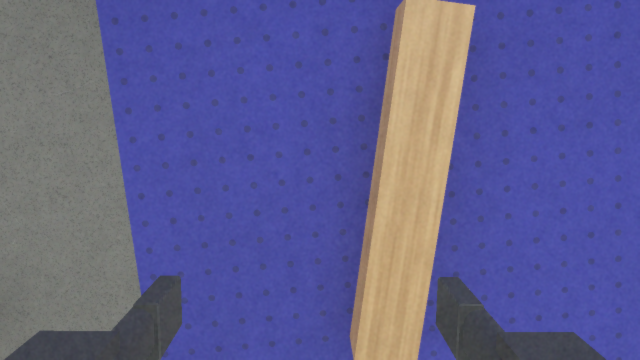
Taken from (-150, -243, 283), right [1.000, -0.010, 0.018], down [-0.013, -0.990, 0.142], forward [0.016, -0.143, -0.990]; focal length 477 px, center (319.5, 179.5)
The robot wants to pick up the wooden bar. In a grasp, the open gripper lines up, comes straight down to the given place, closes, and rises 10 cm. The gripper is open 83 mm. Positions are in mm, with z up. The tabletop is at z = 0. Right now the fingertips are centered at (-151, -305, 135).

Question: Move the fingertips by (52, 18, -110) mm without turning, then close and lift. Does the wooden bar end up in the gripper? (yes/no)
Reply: yes

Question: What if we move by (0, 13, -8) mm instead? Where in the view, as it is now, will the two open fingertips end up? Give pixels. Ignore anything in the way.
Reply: (186, 253) and (431, 254)

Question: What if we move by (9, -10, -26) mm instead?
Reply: (225, 298) and (442, 298)

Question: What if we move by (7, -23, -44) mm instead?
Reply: (228, 310) and (423, 310)

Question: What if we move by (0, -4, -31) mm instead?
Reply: (204, 277) and (415, 278)
